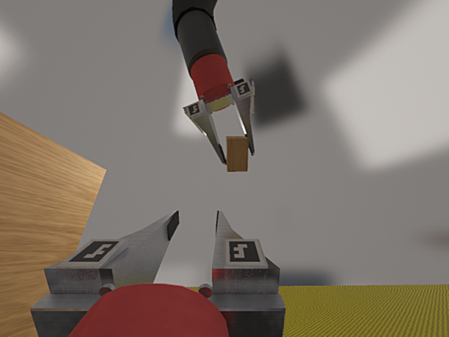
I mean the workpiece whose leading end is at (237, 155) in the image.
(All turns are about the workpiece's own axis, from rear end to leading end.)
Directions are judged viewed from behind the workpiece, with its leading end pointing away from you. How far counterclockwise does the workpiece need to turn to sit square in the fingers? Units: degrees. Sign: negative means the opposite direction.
-20

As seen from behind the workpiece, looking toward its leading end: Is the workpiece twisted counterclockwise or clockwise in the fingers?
counterclockwise

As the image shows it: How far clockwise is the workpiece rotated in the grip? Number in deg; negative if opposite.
+20

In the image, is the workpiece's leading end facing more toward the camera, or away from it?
toward

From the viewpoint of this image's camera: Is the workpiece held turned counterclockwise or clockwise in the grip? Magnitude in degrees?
clockwise, 20°
